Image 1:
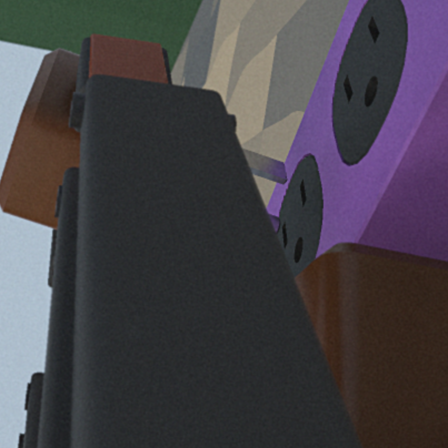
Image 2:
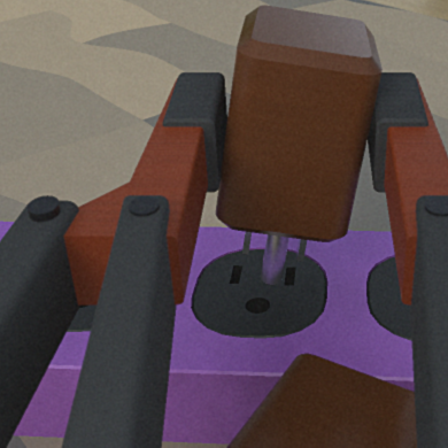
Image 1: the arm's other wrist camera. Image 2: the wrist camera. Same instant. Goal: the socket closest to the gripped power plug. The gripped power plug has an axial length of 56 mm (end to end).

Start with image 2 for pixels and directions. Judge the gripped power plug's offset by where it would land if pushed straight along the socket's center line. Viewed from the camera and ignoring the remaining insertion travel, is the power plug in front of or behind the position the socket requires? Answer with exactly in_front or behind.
behind
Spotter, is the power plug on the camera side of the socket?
No
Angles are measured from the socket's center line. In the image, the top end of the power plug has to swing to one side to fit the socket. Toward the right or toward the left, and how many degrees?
Toward the left, 9°
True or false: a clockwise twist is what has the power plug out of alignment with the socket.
False
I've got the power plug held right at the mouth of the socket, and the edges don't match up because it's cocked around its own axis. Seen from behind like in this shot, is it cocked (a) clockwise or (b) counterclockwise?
b
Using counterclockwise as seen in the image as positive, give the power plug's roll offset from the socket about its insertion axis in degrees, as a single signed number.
3
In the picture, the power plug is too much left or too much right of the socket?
Too much right
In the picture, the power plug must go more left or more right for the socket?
More left
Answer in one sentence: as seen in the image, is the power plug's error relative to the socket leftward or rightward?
Its error is rightward.
